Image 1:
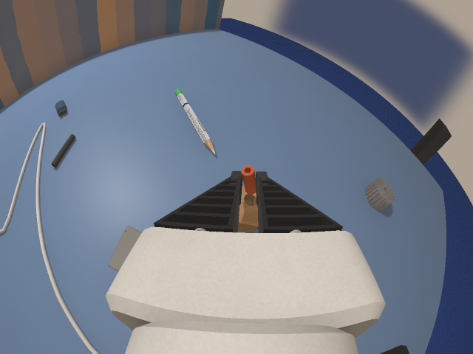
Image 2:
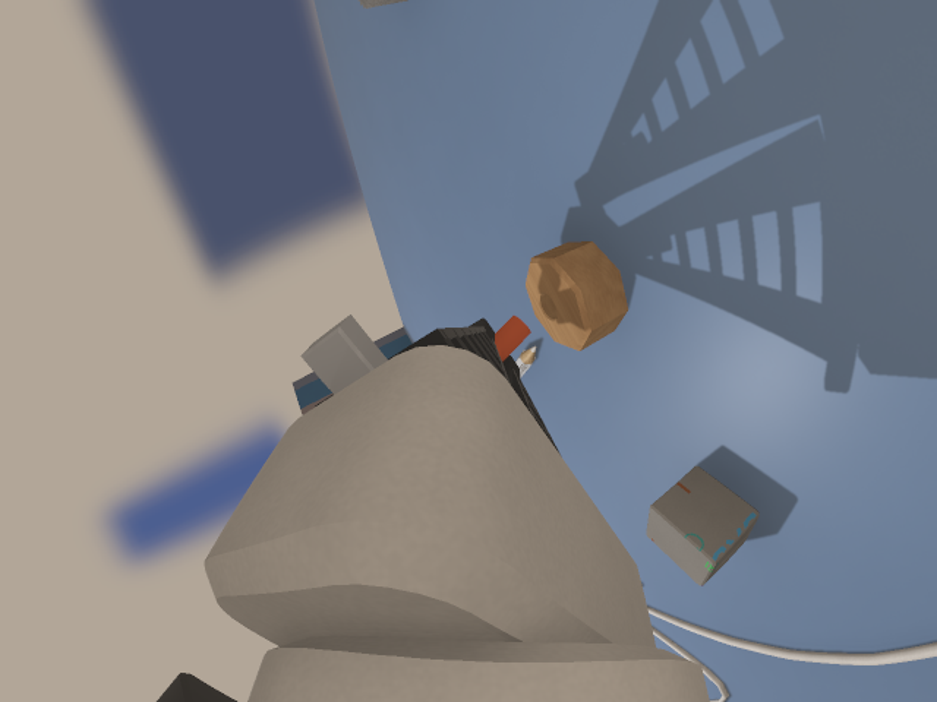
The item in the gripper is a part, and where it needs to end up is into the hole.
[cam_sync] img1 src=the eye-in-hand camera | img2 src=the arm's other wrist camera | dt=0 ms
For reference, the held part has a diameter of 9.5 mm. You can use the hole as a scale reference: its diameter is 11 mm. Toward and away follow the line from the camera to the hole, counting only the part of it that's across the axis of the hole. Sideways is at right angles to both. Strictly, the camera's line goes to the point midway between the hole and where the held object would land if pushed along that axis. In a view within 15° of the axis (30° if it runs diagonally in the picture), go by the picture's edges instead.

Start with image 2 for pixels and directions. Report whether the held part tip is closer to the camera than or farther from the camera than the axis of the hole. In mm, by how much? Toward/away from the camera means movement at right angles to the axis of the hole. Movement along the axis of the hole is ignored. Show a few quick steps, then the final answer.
Image 2: leading end at (521, 324), hole at (547, 306)
Image 1: leading end at (251, 189), hole at (250, 199)
Let g be the gap along the axis, d the offset away from image 2's camera, and s the offset downward in image 2
s ≈ 1.5 mm
In image 2 it looks 11.7 mm out along the axis: 0.89 g + 0.45 d = 11.7
In image 1 it looks -3.4 mm across the axis (right is positive): -0.67 d - 0.75 s = -3.4
Solving: g = 11.4 mm, d = 3.4 mm
So: 3.4 mm farther

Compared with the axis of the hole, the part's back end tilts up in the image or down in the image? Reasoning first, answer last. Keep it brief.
Leading end at (521, 324)
10 mm back along its center line: (503, 342)
If it were straight, that would be at (499, 335)
The difference has a component of 8.4 px down in the image
At about 2.68 px/mm, that's 8.4 / 2.68 = 3.1 mm
Its back end leans asin(3.1 / 10) = 18° that way, so its leading end points up in the image
So: down

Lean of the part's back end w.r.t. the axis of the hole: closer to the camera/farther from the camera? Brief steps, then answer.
Leading end at (521, 324)
10 mm back along its center line: (503, 342)
If it were straight, that would be at (499, 335)
The difference has a component of 1.3 px farther from the camera
At about 0.85 px/mm, that's 1.3 / 0.85 = 1.5 mm
Its back end leans asin(1.5 / 10) = 9° that way, so its leading end points closer to the camera
So: farther
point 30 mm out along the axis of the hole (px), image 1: (260, 180)
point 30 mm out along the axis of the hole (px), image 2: (479, 340)
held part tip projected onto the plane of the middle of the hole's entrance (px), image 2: (545, 312)
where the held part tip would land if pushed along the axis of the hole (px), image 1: (247, 196)
